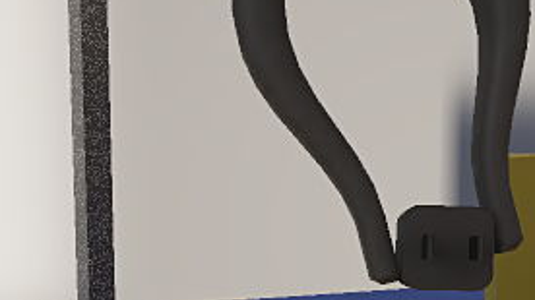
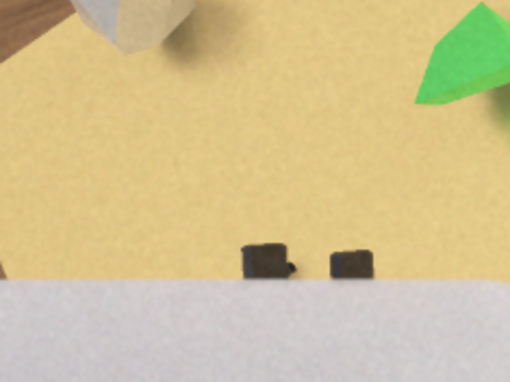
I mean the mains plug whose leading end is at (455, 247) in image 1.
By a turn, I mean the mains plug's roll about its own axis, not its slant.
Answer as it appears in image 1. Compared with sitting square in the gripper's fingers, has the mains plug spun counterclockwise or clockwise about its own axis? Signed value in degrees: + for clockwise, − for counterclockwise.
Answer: 16
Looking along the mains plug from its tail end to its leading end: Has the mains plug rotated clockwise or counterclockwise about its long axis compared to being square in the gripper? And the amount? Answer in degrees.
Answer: Counterclockwise, 16°
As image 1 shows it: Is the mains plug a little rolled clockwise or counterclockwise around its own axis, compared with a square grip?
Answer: Clockwise
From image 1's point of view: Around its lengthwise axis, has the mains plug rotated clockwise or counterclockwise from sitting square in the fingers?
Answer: Clockwise
